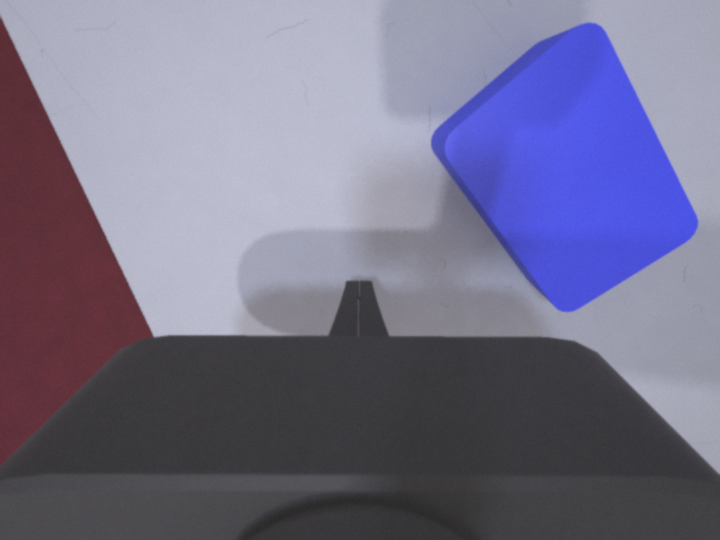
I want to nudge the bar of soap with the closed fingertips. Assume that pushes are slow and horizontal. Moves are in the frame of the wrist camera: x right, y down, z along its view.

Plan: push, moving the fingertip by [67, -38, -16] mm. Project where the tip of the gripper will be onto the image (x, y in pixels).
[541, 196]

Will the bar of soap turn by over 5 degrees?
No.

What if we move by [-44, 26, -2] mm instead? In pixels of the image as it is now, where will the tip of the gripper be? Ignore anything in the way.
[250, 361]
